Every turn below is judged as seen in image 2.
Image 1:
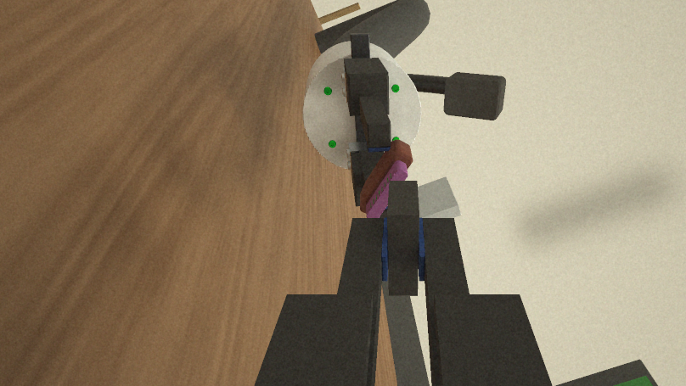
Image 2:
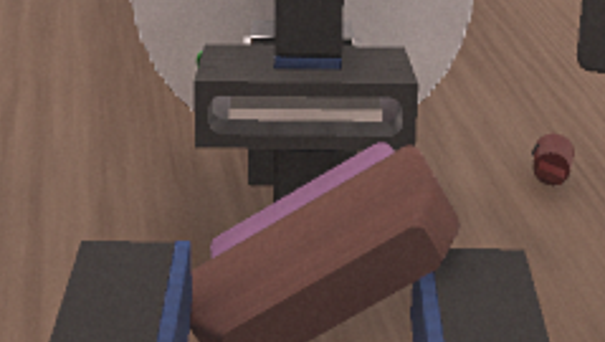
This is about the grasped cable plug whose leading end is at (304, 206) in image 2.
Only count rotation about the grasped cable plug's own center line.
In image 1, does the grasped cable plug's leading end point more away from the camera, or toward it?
toward
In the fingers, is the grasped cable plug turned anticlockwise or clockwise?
anticlockwise
